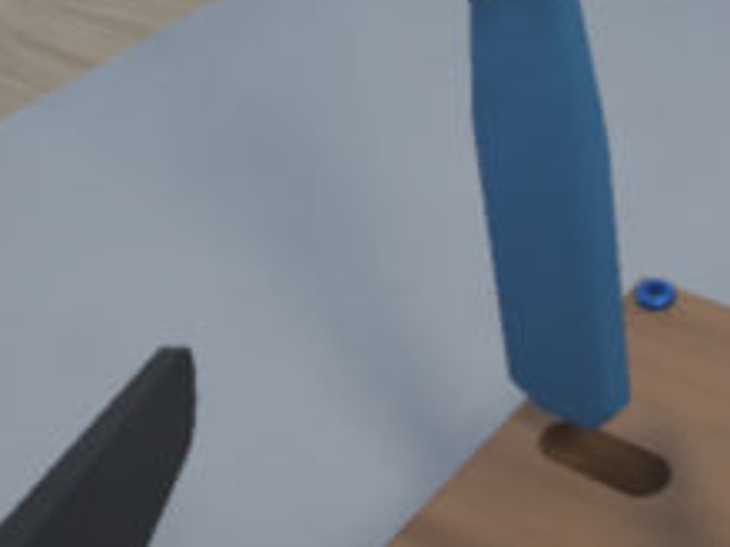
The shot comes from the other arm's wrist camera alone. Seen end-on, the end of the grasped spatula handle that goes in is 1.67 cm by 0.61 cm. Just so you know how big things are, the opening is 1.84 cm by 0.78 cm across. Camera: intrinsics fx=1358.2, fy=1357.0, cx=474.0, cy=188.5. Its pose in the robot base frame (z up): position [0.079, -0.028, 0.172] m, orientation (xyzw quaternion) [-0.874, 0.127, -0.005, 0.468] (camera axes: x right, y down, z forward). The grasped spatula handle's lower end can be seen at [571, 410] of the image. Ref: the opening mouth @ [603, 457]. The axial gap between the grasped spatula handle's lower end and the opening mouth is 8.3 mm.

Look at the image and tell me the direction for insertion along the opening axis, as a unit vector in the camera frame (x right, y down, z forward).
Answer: [0.11, 0.82, 0.56]

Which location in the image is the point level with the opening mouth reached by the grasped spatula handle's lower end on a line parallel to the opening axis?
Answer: [575, 458]

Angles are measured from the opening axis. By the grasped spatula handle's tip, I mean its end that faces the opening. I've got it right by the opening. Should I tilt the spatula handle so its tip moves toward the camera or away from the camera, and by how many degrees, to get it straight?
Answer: Tip away from the camera, 4°

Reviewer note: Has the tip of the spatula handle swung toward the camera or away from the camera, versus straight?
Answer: The tip has swung 4° toward the camera.

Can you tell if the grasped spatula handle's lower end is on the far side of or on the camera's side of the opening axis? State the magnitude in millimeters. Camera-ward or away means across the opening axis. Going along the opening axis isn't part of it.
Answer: 0 mm

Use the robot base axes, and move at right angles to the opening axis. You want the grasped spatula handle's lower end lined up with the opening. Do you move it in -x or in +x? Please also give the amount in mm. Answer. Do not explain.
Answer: +x, 3 mm

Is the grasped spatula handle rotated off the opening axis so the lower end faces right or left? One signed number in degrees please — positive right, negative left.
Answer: 1

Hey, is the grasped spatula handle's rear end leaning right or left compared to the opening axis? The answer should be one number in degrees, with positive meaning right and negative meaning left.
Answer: -1

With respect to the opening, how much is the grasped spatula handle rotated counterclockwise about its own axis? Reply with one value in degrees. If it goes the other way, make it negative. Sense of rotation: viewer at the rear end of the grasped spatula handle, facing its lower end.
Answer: -1

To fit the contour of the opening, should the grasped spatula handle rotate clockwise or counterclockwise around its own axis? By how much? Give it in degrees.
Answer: Counterclockwise, 1 degree

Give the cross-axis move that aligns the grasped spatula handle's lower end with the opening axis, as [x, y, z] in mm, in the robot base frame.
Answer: [3.4, -0.9, 0.0]

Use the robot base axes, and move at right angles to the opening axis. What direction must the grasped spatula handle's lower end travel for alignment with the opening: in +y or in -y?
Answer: -y

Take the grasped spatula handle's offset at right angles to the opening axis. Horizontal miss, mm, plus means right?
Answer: -3 mm

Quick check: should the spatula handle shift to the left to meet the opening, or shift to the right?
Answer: It should shift to the right.
